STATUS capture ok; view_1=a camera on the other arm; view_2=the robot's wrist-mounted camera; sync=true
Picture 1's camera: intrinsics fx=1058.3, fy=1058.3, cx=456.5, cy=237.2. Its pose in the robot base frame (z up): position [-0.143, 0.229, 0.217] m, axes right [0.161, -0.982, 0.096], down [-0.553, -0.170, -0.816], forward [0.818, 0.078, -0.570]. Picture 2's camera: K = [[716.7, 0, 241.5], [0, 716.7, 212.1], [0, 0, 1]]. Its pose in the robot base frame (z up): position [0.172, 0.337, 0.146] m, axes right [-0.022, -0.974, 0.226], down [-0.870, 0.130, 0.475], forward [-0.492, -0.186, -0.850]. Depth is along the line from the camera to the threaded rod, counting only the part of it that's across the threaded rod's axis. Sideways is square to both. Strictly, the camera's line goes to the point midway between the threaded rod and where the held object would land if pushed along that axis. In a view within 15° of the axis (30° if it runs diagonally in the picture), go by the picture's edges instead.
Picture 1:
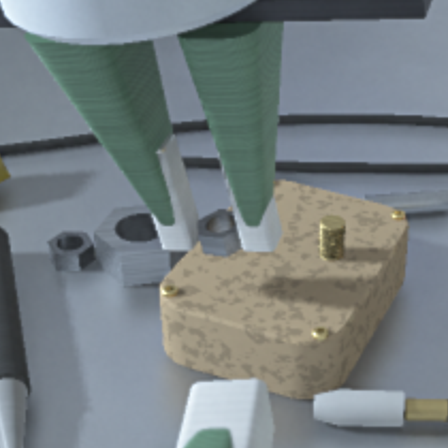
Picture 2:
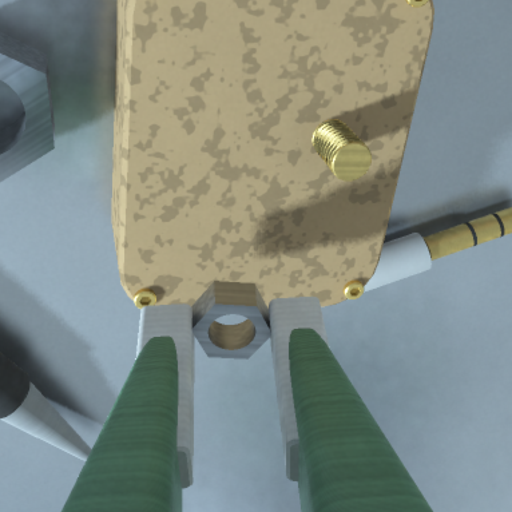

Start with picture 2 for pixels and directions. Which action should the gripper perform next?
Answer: Swing the gripped nut's back end 10.9 deg right, pivoting on its leading end. Shift the gripped nut 32.8 mm right and 12.2 mm closer to the camera. Then push it straight on.
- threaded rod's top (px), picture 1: [332, 221]
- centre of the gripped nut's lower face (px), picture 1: [226, 242]
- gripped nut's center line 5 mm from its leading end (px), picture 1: [222, 228]
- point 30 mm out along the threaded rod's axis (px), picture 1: [335, 135]
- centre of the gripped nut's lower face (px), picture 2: [230, 307]
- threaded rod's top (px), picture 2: [352, 162]
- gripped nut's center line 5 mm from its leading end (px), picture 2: [231, 325]
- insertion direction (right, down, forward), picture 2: [-0.23, -0.48, 0.85]
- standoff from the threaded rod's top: 4.2 mm
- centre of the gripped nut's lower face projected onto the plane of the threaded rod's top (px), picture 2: [226, 294]
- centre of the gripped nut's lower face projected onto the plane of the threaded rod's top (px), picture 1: [226, 254]

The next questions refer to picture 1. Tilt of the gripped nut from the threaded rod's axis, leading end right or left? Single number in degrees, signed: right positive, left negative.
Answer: 10.9

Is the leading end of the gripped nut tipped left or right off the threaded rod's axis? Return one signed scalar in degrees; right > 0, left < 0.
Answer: 10.9
